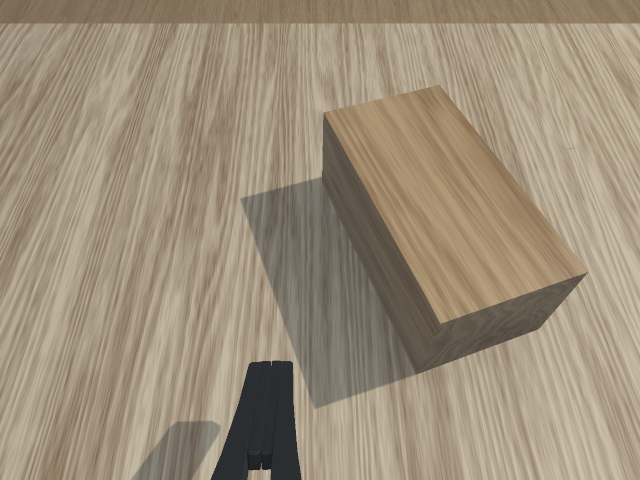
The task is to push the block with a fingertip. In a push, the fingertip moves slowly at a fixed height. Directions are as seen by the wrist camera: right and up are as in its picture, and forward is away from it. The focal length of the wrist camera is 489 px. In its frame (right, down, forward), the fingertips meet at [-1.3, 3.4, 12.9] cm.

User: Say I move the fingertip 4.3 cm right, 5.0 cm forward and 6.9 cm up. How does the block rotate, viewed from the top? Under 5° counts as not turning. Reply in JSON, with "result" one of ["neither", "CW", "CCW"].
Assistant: {"result": "CW"}
